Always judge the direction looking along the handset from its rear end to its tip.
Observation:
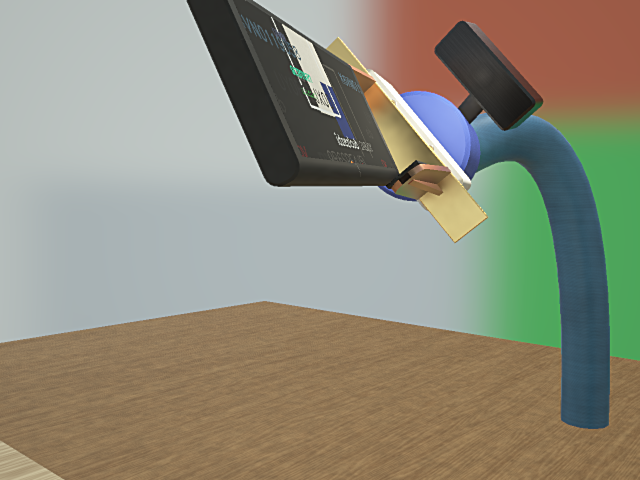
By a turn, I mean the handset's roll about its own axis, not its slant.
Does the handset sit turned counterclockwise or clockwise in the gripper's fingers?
counterclockwise
